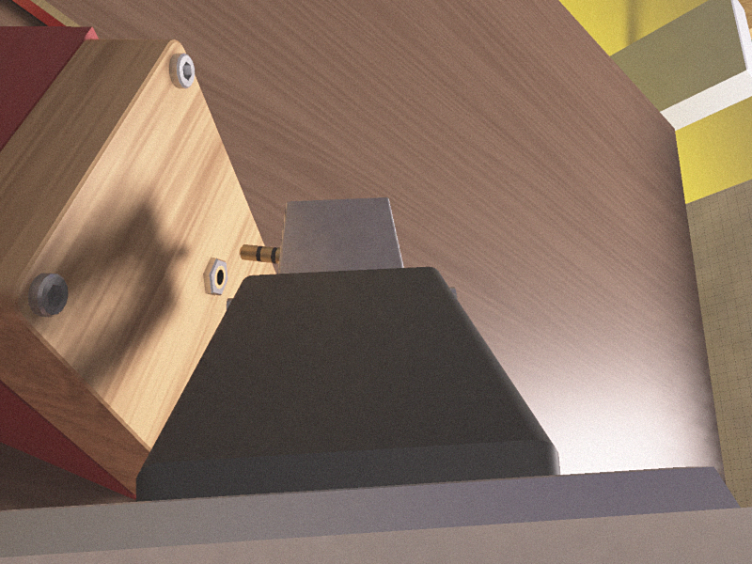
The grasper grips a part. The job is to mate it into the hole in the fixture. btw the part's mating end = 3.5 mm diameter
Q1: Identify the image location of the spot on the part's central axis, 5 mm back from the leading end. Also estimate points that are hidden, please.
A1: [262, 254]
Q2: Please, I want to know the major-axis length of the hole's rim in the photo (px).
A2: 16 px
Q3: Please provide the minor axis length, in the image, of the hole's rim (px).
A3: 7 px
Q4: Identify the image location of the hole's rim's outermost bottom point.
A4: [219, 285]
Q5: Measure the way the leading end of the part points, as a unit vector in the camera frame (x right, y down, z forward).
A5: [-0.97, -0.11, 0.24]
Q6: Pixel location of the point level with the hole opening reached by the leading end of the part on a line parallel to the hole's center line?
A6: [207, 248]
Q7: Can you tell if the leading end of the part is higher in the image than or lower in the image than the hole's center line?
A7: Higher
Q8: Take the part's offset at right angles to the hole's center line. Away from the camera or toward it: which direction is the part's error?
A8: Toward the camera.
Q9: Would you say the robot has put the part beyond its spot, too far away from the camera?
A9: No
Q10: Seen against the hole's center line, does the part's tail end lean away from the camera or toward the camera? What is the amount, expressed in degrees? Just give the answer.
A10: 0°
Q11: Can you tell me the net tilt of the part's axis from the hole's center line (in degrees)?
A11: 1°
